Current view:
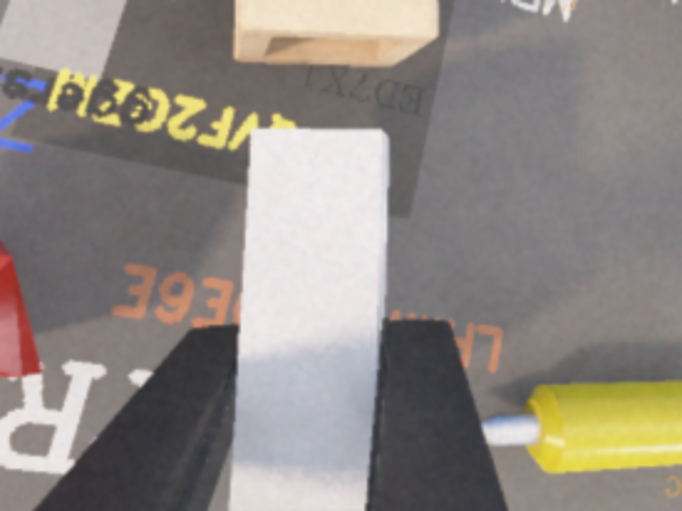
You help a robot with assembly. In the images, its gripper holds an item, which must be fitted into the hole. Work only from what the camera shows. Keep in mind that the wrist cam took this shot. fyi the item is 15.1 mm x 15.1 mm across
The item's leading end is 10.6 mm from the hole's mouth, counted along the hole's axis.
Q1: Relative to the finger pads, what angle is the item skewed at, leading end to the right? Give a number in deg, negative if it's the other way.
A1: 2

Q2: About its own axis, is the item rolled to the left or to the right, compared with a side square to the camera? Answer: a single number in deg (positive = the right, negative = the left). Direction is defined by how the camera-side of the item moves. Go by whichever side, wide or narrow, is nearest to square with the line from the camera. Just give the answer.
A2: -8

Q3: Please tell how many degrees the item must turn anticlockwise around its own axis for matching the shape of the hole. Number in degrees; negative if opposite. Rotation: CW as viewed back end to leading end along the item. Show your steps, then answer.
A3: Across its leading end, its midline runs from (266, 133) to (385, 134)
Matched to the hole, that would run from (265, 132) to (383, 135)
So it's rolled about 17° anticlockwise
Answer: -17

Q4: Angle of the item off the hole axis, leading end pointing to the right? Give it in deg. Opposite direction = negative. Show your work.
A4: Leading end at (326, 134)
30 mm back along its center line: (316, 386)
If it were straight, that would be at (324, 385)
The difference has a component of 8.2 px to the left
At about 8.5 px/mm, that's 8.2 / 8.5 = 1.0 mm
Its back end leans asin(1.0 / 30) = 2° that way, so its leading end points to the right
Answer: 2

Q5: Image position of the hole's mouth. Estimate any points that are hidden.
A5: (329, 50)

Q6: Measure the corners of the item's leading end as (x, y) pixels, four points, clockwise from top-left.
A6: (252, 129), (381, 130), (388, 138), (279, 137)

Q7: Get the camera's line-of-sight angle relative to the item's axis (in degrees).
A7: 86

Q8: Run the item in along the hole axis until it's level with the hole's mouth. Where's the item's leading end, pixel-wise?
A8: (326, 52)
